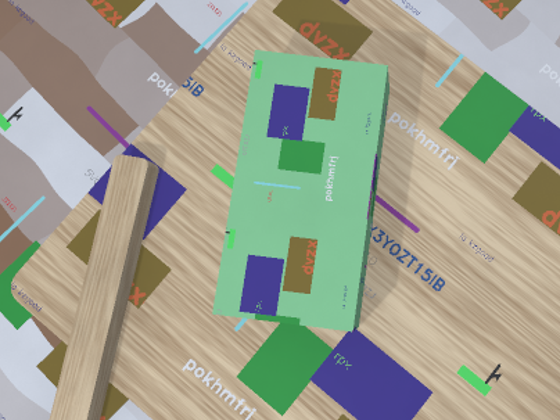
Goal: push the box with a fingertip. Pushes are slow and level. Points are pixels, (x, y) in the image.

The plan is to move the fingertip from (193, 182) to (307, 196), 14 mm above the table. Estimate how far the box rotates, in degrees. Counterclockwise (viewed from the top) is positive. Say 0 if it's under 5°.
0
